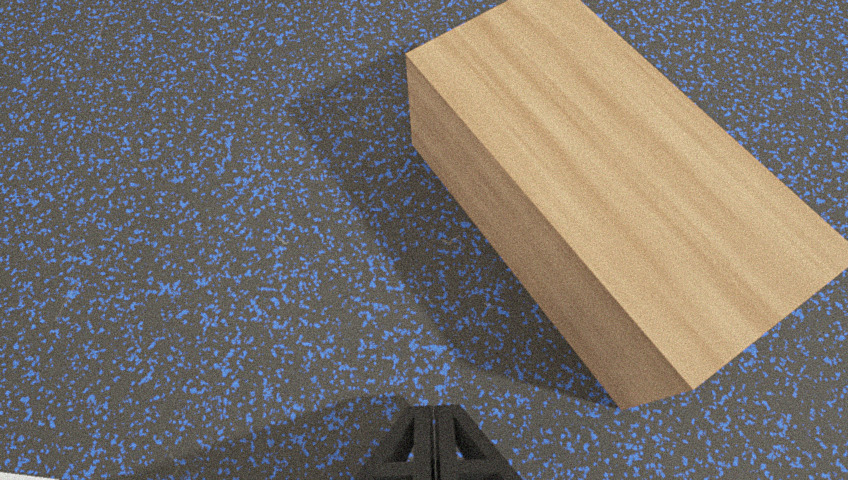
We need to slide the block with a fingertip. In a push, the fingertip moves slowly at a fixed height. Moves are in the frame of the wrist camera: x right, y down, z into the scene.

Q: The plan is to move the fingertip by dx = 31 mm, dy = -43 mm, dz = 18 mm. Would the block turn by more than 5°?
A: No.

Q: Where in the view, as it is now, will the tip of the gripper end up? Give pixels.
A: (560, 213)
